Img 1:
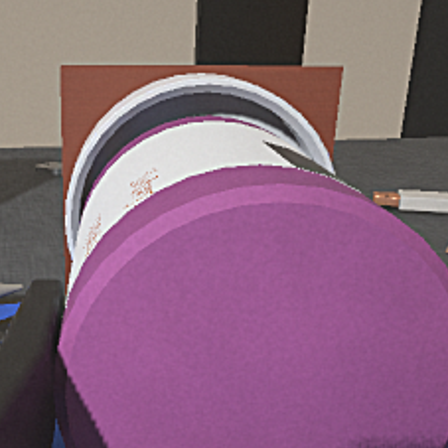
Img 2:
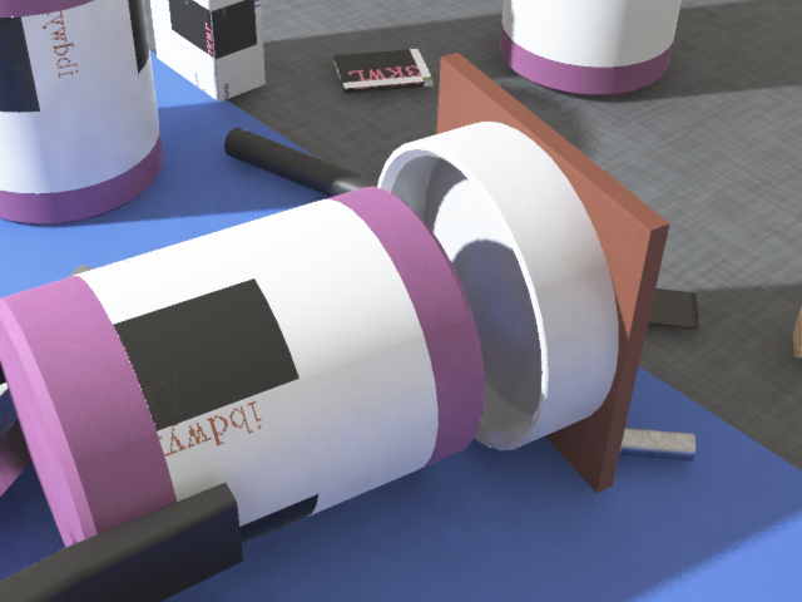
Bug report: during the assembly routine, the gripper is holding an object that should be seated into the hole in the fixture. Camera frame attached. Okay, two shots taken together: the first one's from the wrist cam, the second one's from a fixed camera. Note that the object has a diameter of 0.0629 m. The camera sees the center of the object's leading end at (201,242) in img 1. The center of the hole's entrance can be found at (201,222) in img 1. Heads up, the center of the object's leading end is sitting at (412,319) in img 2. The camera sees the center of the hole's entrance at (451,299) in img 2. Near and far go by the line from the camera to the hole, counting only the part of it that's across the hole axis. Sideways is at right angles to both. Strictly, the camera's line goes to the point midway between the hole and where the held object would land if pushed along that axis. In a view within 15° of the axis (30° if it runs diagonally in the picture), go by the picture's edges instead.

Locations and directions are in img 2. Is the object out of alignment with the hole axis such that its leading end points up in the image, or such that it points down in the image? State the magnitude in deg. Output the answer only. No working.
0.0°
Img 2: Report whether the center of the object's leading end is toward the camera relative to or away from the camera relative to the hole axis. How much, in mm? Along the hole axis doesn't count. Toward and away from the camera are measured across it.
Away, 3 mm
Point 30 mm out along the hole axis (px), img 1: (215,255)
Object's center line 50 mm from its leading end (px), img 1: (229,313)
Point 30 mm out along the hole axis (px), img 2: (334,341)
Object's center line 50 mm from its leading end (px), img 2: (206,394)
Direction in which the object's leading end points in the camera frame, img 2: [0.86, -0.31, 0.40]
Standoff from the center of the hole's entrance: 10 mm
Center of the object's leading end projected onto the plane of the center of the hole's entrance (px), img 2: (448,305)
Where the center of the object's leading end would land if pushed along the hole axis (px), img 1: (197,232)
